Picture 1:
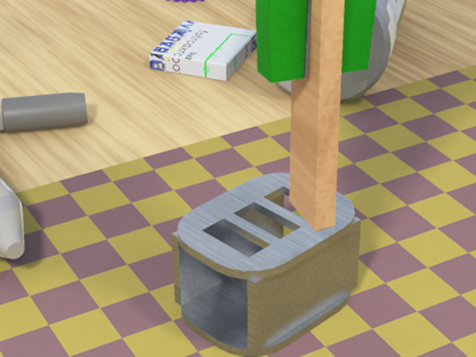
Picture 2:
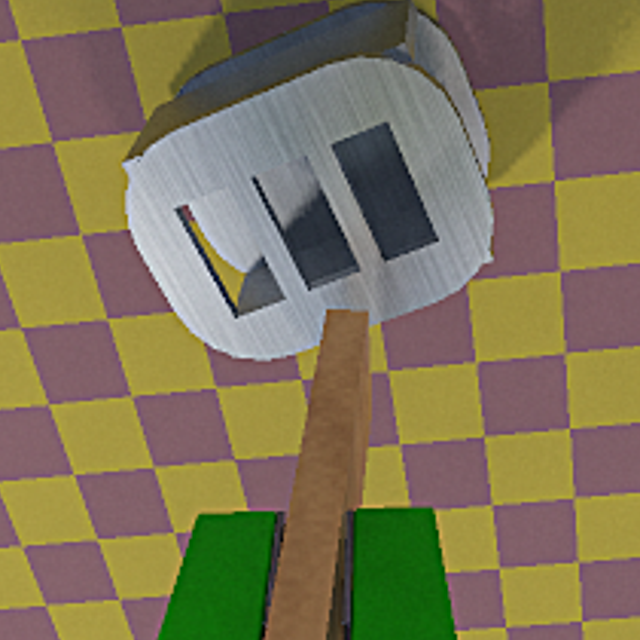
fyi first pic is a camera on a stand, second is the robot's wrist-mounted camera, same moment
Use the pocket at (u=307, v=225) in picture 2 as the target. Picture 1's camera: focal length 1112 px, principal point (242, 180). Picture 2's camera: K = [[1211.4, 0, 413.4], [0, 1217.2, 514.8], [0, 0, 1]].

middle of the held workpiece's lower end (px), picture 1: (311, 215)
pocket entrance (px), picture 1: (266, 220)
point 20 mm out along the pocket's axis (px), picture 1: (267, 163)
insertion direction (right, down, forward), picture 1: [0.01, 0.85, 0.52]
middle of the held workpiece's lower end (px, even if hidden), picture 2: (350, 357)
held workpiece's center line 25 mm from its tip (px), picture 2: (337, 448)
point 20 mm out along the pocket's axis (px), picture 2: (292, 284)
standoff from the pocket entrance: 10.1 mm
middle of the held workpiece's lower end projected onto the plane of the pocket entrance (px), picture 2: (354, 325)
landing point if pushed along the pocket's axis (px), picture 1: (310, 244)
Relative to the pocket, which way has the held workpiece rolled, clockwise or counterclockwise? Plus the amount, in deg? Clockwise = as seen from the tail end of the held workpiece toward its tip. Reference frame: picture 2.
22° clockwise
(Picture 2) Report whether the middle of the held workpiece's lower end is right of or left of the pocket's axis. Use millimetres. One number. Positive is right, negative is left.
10.2
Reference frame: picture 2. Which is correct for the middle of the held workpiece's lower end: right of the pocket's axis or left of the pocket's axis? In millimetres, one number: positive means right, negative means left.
10.2
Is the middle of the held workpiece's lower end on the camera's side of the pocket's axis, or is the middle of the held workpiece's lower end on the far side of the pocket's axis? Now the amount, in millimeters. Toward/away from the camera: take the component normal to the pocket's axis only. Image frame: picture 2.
15.1 mm to the far side
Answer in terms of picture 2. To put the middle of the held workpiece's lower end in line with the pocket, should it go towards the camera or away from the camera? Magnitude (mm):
15.1 mm towards
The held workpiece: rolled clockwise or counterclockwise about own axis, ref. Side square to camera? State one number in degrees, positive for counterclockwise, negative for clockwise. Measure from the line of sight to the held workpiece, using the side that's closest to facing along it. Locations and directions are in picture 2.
10
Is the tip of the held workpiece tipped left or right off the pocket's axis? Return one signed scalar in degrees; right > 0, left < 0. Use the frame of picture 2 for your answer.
0
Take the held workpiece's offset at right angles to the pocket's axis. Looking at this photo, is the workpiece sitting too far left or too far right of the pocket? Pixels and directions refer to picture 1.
It's sitting too far right.
